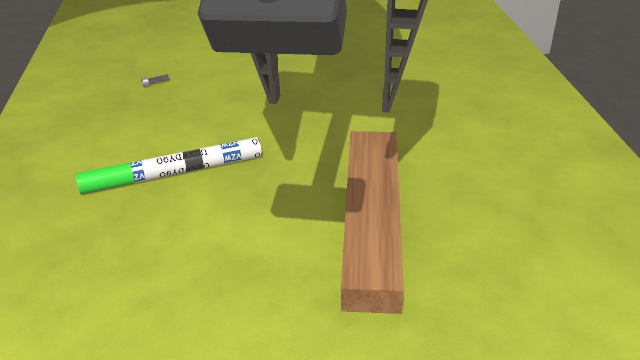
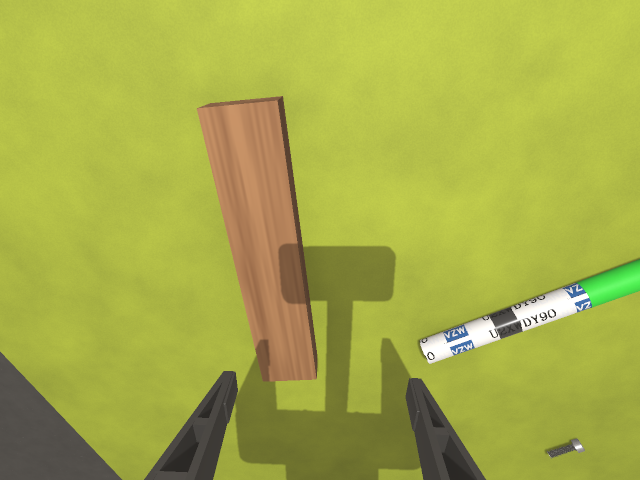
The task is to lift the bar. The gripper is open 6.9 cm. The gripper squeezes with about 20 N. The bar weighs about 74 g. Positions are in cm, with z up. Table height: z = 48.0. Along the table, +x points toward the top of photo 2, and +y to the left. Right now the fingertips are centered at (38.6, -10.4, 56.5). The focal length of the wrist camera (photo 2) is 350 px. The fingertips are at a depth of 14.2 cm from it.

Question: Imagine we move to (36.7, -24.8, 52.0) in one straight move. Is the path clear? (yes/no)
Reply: yes
